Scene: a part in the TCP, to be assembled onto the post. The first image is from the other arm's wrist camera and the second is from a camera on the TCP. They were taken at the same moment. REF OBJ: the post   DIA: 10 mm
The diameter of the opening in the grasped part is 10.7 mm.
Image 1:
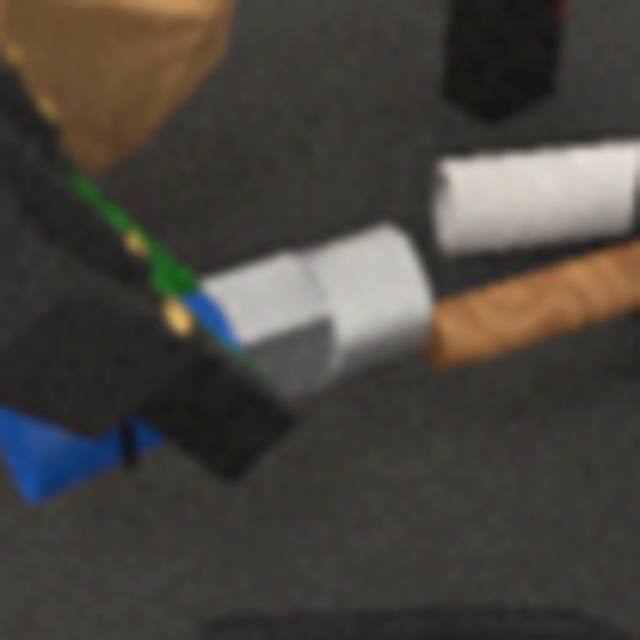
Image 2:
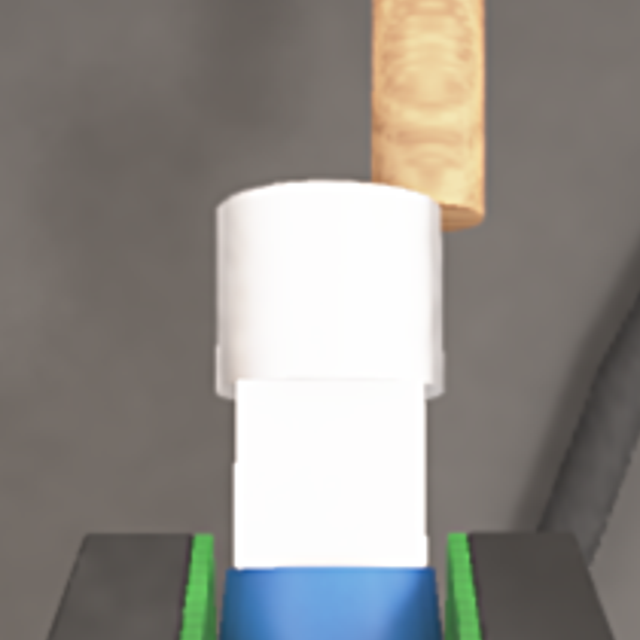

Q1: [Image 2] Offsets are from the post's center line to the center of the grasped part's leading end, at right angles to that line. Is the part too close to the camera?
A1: Yes.
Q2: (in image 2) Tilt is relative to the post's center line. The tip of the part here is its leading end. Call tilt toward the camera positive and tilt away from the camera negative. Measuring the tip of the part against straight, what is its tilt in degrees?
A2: +2°
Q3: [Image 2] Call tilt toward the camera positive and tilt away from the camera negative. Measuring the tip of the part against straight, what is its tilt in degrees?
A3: +2°
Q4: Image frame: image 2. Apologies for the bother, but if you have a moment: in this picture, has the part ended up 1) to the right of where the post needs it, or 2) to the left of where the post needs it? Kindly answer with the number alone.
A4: 2
